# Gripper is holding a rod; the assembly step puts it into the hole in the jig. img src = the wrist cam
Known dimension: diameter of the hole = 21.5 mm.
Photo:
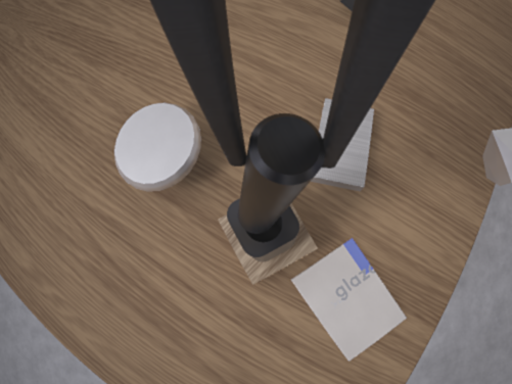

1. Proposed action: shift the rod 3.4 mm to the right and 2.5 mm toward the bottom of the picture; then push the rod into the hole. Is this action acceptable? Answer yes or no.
No. Tilt the rod's top 8.9 degrees to the left, pivoting on its leading end. Then make that move, and guide it straight in.
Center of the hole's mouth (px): [263, 223]
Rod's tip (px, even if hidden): [256, 215]
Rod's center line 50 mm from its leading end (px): [266, 192]
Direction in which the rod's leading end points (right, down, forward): [-0.26, 0.22, 0.94]
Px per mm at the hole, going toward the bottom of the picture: 1.8

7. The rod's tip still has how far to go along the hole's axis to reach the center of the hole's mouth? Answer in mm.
Can't tell exactly when looking along the axis: probably 0 to 18 mm. A look from the side would settle it.
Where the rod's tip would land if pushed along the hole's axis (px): [257, 218]
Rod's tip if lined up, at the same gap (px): [262, 220]
